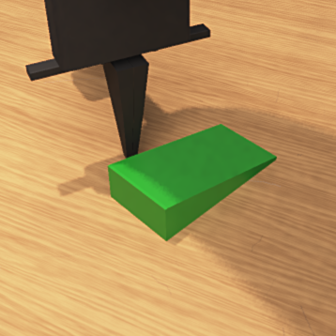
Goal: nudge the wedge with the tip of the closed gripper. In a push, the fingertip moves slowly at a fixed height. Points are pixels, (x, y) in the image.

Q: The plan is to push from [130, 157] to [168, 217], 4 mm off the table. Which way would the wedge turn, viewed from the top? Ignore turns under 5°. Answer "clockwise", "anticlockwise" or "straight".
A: anticlockwise

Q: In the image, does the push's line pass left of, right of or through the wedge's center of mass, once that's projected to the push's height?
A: Left of it
